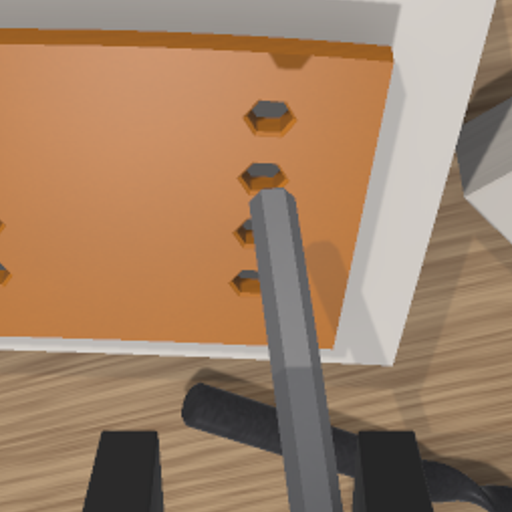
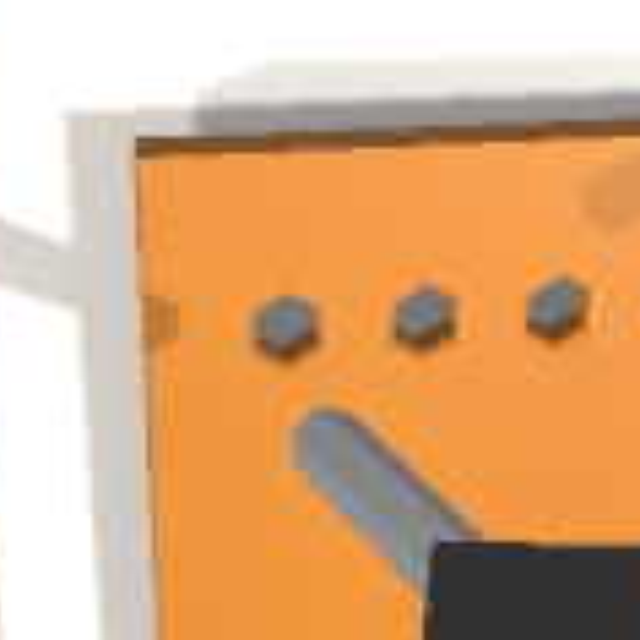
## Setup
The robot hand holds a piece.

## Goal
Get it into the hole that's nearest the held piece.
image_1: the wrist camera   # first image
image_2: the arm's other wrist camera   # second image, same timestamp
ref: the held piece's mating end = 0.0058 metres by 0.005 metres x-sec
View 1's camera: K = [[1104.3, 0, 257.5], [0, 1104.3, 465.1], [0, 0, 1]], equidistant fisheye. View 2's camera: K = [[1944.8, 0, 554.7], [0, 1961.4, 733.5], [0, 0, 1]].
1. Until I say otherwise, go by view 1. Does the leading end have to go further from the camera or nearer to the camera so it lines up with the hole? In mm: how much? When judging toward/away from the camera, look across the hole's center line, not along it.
0.9 mm further
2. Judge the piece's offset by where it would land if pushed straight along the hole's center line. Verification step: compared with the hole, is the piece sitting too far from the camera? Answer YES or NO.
NO
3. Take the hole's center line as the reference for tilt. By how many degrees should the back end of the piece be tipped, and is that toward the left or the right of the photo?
6.3°, toward the left.
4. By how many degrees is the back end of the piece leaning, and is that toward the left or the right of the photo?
6.3°, toward the right.
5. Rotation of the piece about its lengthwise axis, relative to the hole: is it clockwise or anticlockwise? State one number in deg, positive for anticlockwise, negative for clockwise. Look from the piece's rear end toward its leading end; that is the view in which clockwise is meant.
4.3
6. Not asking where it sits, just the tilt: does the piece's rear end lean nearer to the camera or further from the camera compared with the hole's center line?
Further
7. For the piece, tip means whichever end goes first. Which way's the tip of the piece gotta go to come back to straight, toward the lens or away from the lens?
Away
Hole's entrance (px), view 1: (270, 119)
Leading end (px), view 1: (271, 198)
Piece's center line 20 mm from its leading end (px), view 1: (292, 340)
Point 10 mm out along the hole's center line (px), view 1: (270, 169)
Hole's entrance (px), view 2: (289, 332)
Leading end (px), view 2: (322, 439)
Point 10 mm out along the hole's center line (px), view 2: (316, 396)
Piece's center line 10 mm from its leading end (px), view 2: (378, 494)
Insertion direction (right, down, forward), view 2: [-0.30, -0.63, 0.72]
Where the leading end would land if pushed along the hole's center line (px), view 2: (278, 333)
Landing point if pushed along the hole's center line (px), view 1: (270, 114)
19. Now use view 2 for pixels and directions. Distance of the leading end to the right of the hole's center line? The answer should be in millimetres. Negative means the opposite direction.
-0.8
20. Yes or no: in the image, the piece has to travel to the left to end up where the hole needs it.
No
